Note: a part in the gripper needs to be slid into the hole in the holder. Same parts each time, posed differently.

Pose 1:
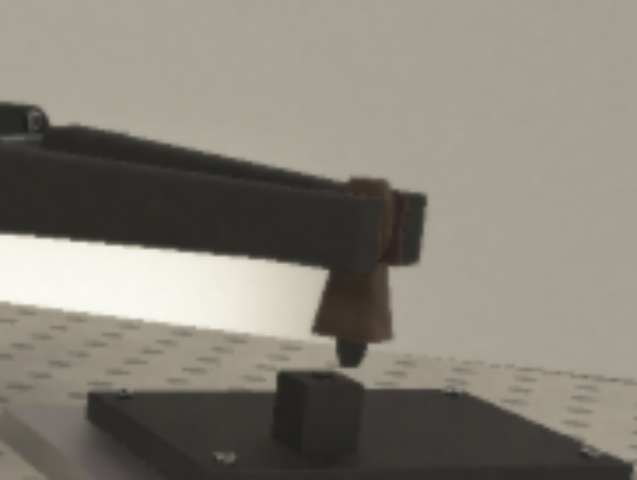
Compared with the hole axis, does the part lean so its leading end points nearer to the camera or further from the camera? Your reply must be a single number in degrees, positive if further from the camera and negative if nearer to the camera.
-1

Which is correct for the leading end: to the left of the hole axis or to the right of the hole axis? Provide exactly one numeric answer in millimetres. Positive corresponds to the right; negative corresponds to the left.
4.7

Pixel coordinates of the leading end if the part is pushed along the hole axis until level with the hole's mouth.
(346,380)

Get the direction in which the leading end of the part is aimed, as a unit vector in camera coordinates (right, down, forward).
[-0.06, 0.98, 0.20]

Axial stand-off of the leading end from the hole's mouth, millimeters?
2.6 mm

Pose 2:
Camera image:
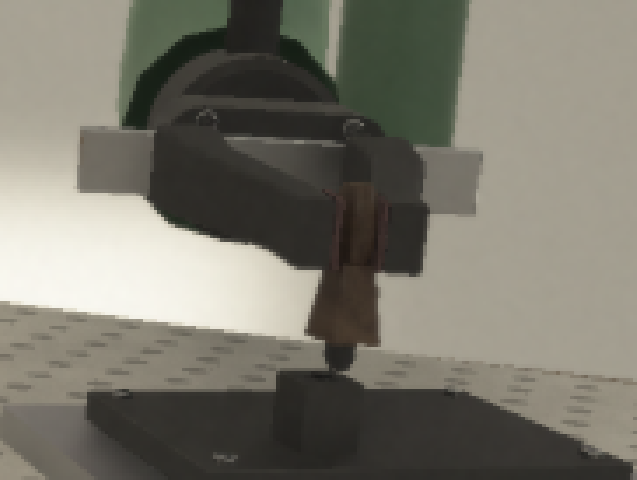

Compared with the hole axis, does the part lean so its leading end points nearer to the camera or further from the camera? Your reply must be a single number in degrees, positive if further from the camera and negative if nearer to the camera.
-2

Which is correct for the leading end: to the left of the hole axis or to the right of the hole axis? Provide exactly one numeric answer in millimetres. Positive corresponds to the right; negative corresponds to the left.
3.1

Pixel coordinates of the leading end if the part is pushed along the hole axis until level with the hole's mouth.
(338,376)

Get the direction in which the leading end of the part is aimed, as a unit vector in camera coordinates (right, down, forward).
[-0.06, 0.98, 0.18]

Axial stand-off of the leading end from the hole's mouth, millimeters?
1.1 mm

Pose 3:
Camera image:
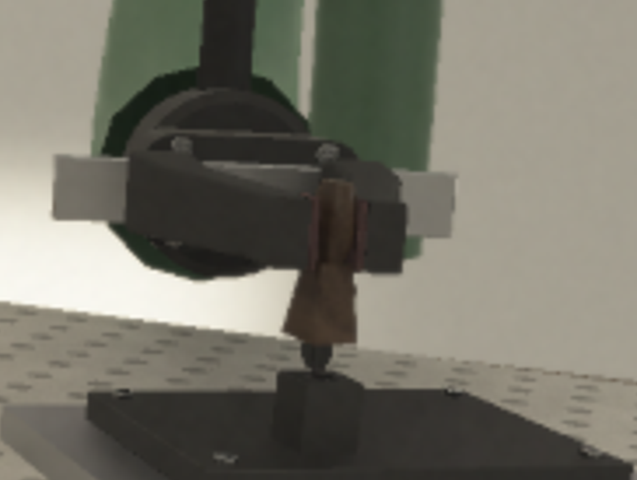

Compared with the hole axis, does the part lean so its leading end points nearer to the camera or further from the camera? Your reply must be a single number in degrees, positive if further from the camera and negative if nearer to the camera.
-1

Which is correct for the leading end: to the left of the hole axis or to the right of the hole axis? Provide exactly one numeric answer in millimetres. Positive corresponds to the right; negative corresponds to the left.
-1.2

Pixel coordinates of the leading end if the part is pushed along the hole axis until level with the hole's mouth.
(314,376)

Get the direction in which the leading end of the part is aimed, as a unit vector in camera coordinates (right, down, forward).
[-0.07, 0.97, 0.21]

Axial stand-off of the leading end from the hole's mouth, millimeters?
1.6 mm

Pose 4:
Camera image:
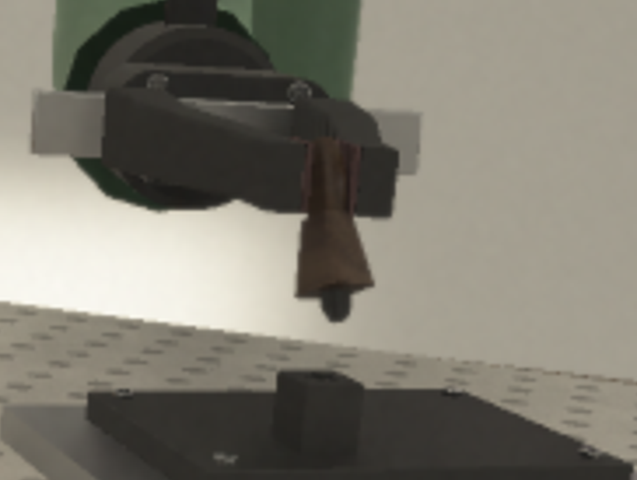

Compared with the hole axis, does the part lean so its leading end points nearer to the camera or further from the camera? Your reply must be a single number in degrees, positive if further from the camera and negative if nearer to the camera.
-21

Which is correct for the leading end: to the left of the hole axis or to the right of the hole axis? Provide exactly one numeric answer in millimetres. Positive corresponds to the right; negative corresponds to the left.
2.0

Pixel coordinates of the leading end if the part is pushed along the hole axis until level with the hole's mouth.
(332,374)

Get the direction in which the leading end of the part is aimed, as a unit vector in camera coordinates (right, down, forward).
[0.07, 0.98, -0.18]

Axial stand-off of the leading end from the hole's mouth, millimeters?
10.1 mm

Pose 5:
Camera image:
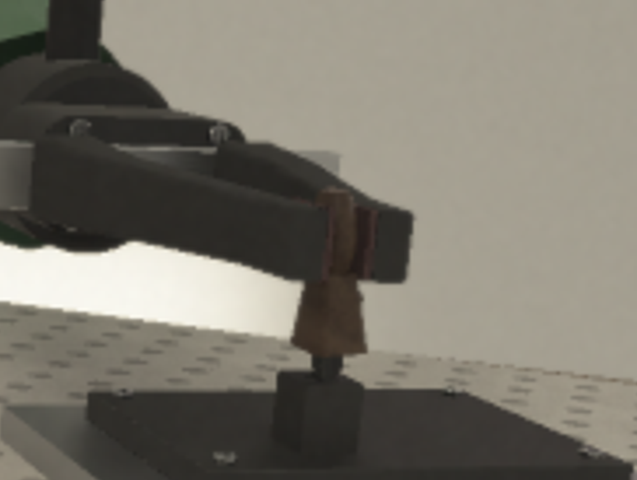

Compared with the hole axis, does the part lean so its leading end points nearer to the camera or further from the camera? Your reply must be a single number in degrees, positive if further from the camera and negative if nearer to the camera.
2

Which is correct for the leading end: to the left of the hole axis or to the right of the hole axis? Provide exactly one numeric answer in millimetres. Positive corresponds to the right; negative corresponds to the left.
1.1

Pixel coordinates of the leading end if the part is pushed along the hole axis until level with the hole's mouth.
(326,379)

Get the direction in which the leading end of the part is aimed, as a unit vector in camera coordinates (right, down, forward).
[0.01, 0.97, 0.24]

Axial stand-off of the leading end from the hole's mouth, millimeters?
0.3 mm

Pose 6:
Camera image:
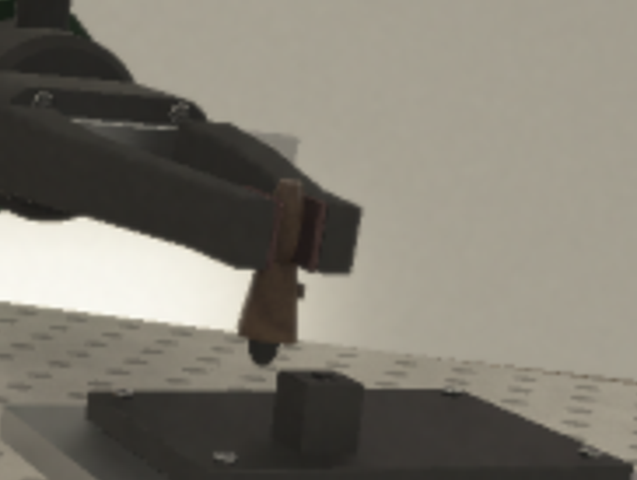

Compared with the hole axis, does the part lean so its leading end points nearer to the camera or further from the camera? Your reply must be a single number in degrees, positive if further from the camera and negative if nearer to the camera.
1

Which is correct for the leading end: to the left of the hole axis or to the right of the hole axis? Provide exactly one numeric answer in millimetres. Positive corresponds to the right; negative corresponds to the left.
-11.2

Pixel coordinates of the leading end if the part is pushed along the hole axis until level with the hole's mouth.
(260,367)

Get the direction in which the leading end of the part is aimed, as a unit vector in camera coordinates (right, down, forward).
[-0.11, 0.96, 0.25]

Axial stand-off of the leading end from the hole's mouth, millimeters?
0.7 mm

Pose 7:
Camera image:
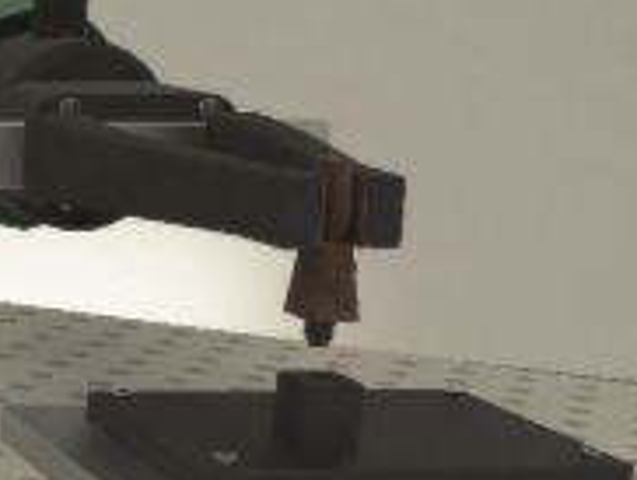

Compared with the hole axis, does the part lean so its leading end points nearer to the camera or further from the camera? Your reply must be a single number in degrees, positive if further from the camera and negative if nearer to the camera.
1

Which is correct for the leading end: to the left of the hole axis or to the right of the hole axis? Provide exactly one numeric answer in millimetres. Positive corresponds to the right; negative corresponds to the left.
-1.0

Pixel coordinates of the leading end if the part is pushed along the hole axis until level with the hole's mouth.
(315,376)

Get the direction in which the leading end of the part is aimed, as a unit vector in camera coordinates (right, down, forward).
[-0.02, 0.97, 0.23]

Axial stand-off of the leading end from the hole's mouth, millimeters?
5.9 mm

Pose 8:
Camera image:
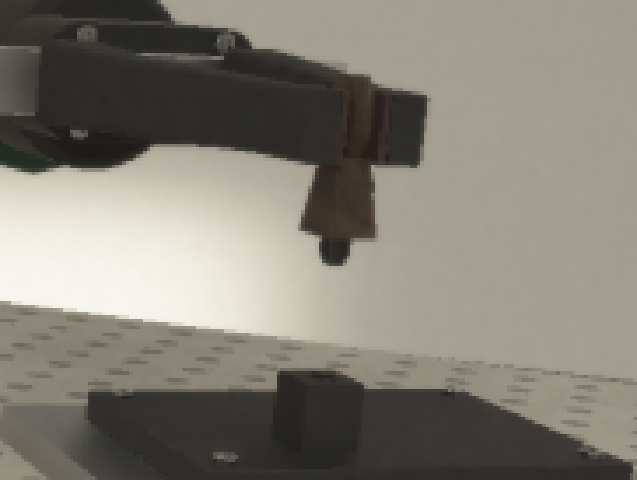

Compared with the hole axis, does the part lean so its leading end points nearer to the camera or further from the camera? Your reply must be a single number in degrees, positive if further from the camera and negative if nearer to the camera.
0

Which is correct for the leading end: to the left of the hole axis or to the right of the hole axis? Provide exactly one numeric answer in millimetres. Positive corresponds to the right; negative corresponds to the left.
0.0

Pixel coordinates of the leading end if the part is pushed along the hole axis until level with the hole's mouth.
(320,376)

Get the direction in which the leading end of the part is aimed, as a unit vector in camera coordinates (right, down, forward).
[-0.06, 0.97, 0.22]

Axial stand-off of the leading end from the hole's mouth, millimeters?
21.0 mm
